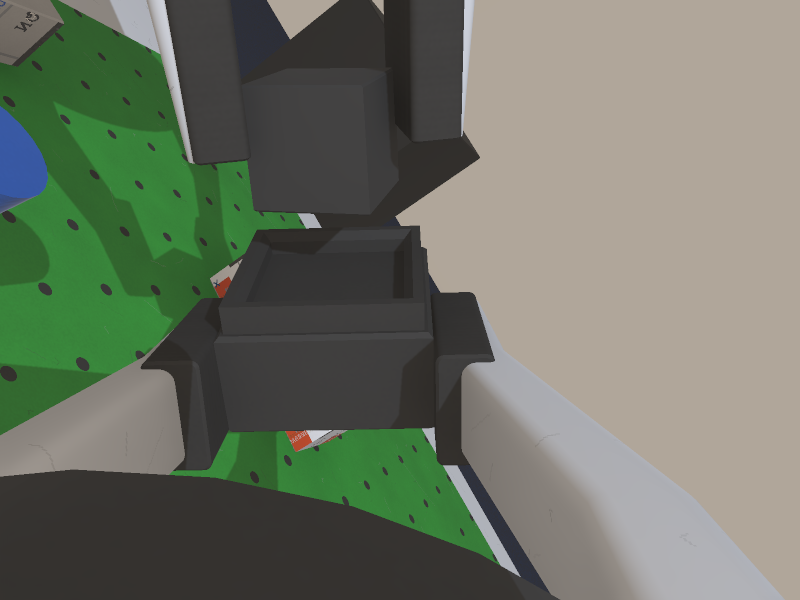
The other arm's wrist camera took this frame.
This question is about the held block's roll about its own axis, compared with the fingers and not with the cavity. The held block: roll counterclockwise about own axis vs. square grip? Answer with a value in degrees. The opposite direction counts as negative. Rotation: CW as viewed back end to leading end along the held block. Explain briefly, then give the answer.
Across its leading end, its midline runs from [278, 194] to [383, 198]
Square in the fingers, that would run from [275, 202] to [383, 190]
So it's rolled about 27° clockwise
Answer: -27
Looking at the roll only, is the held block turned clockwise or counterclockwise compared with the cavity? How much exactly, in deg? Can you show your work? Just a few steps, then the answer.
Across its leading end, its midline runs from [278, 194] to [383, 198]
Matched to the cavity, that would run from [275, 198] to [385, 194]
So it's rolled about 13° clockwise
Answer: clockwise, 13 deg
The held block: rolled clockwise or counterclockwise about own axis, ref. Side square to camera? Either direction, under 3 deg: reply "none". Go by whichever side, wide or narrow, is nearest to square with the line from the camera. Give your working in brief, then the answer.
Across its leading end, its midline runs from [278, 194] to [383, 198]
Square to the camera, that would run from [274, 200] to [385, 192]
So it's rolled about 20° clockwise
Answer: clockwise
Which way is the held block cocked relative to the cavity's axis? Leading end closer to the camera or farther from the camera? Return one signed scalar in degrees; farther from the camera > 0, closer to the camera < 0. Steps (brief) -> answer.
If it were straight, the held block would be seen about 71° from end-on
It's seen about 73° from end-on
Its back end leans 73 - 71 = 2° farther from the camera, so its leading end points closer to the camera
Answer: -2
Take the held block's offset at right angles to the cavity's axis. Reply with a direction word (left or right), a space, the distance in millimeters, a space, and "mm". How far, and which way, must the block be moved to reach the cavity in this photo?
left 1.0 mm
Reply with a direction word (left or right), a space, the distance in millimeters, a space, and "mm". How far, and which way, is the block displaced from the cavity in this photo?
right 1.0 mm
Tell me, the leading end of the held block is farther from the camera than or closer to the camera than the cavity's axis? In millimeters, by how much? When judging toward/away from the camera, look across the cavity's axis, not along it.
farther, 4.4 mm
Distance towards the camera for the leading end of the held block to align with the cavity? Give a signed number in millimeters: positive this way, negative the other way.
4.4
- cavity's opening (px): [330, 261]
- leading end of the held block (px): [330, 196]
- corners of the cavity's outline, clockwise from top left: [270, 235], [403, 232], [404, 294], [242, 297]
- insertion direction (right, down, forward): [0.03, 0.88, 0.47]
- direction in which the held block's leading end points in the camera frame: [0.04, 0.90, 0.43]
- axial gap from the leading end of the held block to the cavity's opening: 12.1 mm
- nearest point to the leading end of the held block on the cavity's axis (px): [325, 204]
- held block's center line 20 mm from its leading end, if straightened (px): [322, 92]
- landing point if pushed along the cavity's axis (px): [334, 252]
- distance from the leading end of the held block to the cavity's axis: 4.6 mm
